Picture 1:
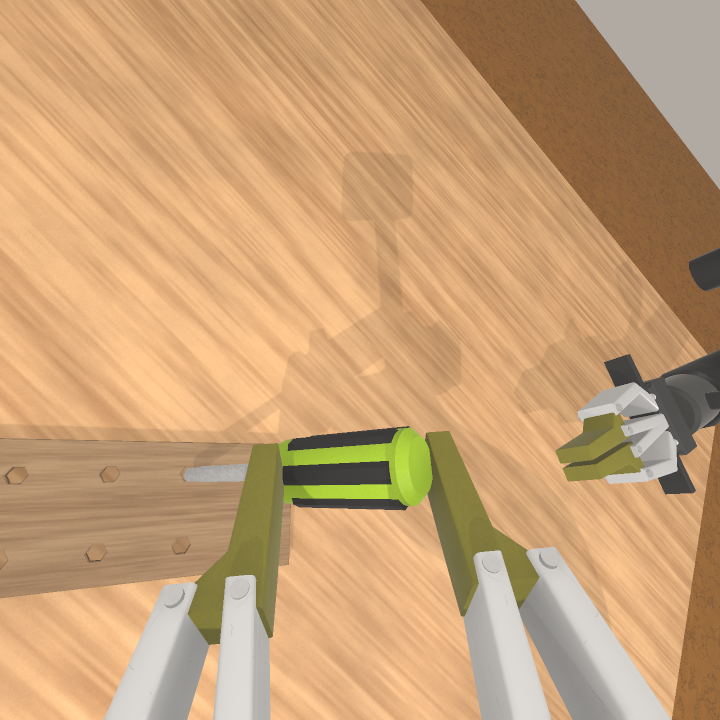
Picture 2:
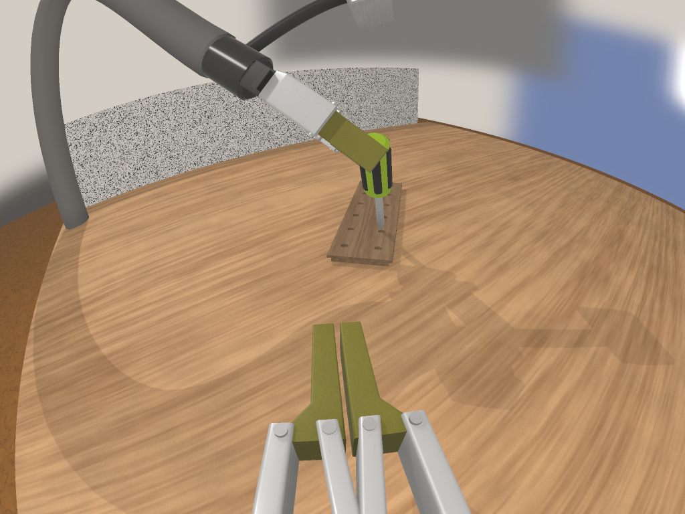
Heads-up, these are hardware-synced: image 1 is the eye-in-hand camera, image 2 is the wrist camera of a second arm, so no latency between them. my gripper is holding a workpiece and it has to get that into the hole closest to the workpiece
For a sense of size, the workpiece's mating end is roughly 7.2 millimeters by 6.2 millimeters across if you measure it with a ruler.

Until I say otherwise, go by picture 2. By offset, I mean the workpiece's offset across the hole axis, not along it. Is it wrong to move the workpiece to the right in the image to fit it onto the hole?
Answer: No

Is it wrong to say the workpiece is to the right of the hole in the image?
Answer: Yes

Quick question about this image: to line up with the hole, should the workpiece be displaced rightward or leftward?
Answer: It should be displaced rightward.

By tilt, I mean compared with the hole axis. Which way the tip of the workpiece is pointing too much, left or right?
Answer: It points too much to the right.

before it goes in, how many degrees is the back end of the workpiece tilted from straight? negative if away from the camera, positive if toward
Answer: +31°
